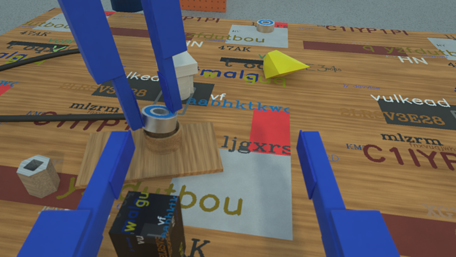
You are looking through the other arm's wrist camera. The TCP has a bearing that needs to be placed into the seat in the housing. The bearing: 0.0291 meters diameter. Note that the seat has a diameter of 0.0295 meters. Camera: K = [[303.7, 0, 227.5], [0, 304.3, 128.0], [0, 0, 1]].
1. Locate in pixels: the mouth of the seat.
(161, 126)
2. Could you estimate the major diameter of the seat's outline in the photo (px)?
35
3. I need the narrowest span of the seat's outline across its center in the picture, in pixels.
21
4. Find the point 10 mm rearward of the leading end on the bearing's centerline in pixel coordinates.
(159, 114)
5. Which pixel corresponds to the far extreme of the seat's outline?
(160, 117)
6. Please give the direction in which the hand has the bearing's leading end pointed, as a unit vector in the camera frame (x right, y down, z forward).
[-0.17, 0.89, 0.42]
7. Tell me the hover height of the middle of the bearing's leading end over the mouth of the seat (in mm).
4.1
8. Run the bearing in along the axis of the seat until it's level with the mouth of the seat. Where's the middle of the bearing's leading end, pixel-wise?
(159, 129)
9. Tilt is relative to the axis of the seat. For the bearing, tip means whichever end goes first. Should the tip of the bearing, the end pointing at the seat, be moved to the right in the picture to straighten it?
Yes
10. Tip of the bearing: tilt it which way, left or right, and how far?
12° to the right
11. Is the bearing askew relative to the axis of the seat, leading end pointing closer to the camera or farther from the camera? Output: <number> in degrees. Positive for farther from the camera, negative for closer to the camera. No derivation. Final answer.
-10
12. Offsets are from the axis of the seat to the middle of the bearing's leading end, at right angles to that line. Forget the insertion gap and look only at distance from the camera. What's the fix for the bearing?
Move it away from the camera.
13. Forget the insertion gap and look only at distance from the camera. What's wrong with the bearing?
Too close to the camera.
